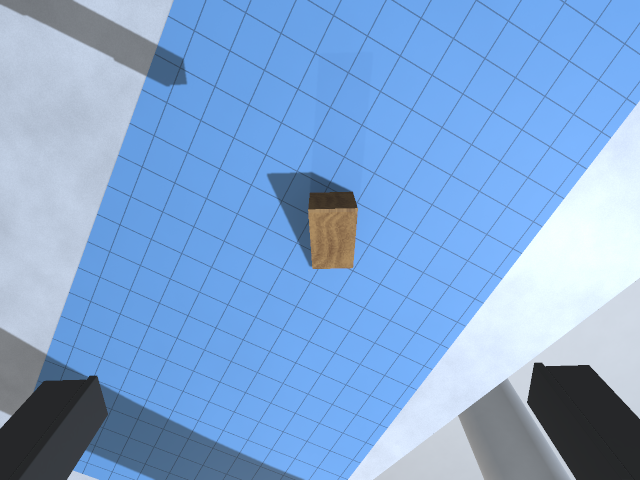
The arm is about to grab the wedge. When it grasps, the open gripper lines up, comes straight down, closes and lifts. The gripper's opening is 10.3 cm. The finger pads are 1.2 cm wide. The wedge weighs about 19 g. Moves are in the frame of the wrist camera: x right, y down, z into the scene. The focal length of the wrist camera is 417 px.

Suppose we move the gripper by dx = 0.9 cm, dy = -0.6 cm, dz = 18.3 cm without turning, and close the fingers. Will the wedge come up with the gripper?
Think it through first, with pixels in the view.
Open fingertips: [256, 286] and [407, 281]
Their height above the table: 0.9 cm
Way in: clear.
Between the pads: nothing. They close 1.2 cm to the side of it.
Answer: No.

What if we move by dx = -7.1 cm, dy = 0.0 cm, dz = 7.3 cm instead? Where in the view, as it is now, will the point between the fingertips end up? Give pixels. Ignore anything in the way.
[145, 326]

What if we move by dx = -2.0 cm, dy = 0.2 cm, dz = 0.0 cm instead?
[230, 396]

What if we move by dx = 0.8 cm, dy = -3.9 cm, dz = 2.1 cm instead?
[342, 231]

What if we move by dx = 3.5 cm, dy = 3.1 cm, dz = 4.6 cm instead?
[416, 429]

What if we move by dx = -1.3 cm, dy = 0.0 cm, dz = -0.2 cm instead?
[258, 392]

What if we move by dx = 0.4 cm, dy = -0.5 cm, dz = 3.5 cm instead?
[330, 334]

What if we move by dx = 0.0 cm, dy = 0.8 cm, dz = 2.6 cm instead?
[316, 384]

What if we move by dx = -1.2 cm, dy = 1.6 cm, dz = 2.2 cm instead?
[276, 415]
